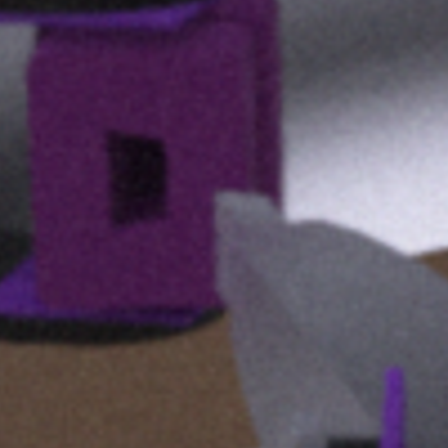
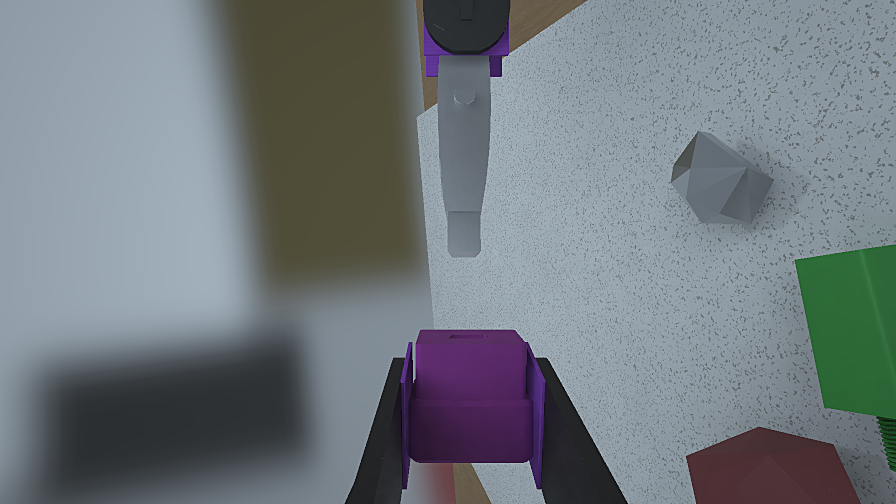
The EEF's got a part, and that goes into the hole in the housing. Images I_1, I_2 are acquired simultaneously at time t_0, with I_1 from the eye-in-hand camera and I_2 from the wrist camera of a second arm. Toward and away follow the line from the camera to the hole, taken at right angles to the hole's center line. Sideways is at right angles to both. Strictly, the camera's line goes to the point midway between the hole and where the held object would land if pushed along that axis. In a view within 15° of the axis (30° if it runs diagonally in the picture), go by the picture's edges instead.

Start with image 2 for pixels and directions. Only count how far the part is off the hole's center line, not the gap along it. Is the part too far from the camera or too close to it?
Too far from the camera, by 10.5 mm.
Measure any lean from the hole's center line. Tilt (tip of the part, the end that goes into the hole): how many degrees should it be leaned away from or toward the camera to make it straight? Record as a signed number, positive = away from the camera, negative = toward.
19°
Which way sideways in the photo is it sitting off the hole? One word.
left
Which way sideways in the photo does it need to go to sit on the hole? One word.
right
